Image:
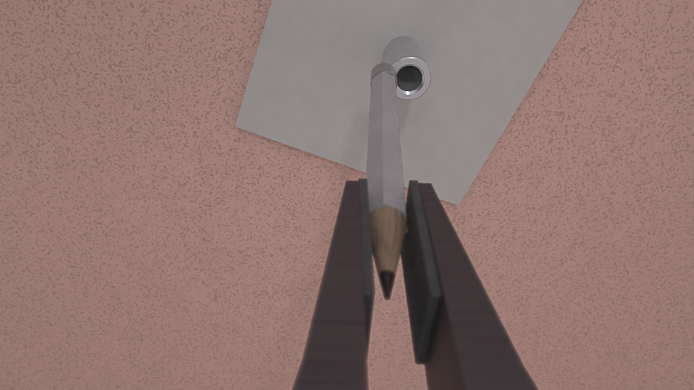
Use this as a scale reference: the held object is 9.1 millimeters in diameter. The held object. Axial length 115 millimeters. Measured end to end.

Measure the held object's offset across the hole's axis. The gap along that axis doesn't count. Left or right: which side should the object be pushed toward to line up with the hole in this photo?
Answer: right
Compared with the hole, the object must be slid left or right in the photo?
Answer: Right
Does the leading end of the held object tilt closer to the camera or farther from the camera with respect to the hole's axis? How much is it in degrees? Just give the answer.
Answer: Farther, 1.1 degrees
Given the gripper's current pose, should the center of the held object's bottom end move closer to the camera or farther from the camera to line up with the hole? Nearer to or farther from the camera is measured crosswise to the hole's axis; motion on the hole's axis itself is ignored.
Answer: Farther
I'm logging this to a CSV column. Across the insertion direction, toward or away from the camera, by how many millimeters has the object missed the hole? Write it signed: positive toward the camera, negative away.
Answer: 5
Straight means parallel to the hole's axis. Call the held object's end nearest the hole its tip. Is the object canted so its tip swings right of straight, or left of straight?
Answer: Right
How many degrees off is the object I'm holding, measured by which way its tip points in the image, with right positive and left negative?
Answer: 2.4°
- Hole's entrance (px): (409, 79)
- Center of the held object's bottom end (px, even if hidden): (383, 74)
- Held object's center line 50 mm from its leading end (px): (384, 130)
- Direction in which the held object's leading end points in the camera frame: [0.05, -0.51, 0.86]
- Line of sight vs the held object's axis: 16.9 degrees
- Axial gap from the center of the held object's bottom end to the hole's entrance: 2 mm
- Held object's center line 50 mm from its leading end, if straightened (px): (392, 132)
